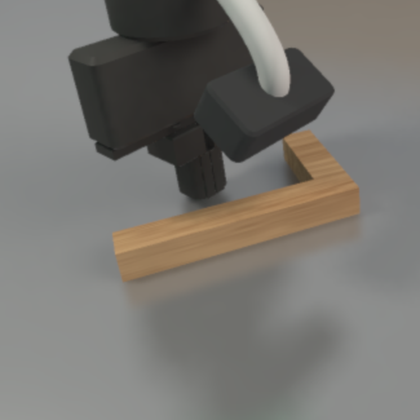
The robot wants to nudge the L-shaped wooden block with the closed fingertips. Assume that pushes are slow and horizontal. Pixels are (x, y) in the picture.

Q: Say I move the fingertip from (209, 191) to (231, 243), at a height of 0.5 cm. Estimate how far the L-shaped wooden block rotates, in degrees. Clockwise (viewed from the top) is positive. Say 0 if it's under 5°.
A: -25
